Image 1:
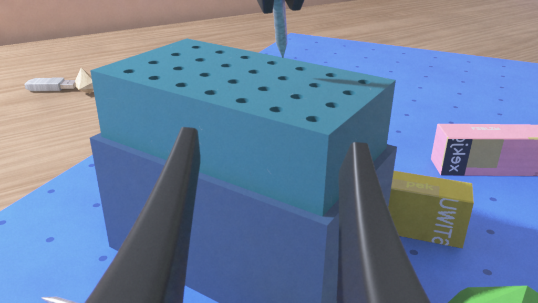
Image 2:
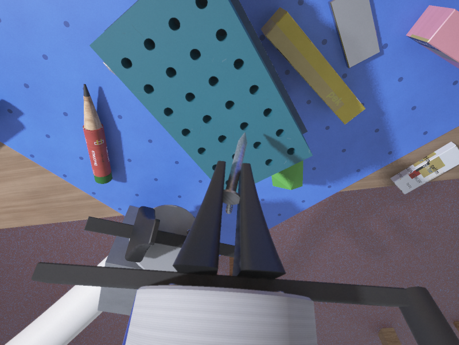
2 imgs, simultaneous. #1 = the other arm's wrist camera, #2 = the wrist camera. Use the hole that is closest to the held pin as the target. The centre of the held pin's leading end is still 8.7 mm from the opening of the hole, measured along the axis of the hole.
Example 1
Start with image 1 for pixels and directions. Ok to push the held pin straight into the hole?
No. Tilt the held pin's rear end 5° right and 19° farther from the camera, pivoting on its leading end. Shift the held pin 0.6 mm right and 0.6 mm closer to the camera. Then slide it straight in.
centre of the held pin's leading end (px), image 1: (282, 57)
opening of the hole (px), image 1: (283, 78)
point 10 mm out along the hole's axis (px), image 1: (284, 54)
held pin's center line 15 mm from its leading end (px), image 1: (280, 25)
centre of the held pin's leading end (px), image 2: (245, 132)
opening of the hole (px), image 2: (244, 126)
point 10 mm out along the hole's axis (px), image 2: (245, 135)
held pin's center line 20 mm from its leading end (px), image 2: (237, 161)
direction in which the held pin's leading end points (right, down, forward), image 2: [0.20, -0.77, 0.60]
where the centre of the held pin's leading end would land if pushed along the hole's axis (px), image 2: (244, 125)
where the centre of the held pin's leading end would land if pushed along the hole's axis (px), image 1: (282, 77)
